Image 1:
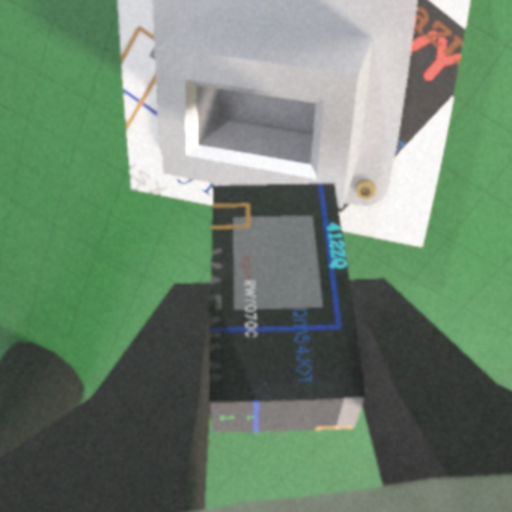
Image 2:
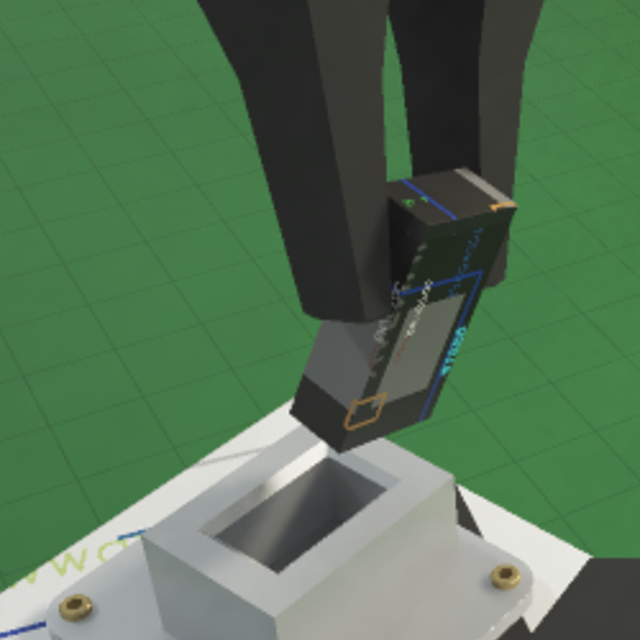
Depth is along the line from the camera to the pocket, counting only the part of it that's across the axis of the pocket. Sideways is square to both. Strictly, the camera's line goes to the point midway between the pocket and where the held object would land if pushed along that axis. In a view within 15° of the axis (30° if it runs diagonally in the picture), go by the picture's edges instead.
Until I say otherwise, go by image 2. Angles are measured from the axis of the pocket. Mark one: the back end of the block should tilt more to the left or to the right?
left
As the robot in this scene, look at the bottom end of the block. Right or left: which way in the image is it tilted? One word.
left
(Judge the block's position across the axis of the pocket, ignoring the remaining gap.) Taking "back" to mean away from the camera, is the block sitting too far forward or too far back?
too far back
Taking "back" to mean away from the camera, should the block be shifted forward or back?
forward
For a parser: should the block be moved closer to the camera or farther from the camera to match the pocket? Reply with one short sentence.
It should be moved closer to the camera.
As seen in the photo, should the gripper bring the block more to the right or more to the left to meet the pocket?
It should bring it more to the left.
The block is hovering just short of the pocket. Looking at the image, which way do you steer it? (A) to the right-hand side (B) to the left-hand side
B
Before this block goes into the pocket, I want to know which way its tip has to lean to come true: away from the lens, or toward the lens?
Away from the lens
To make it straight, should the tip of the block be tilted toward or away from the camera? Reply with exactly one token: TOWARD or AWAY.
AWAY
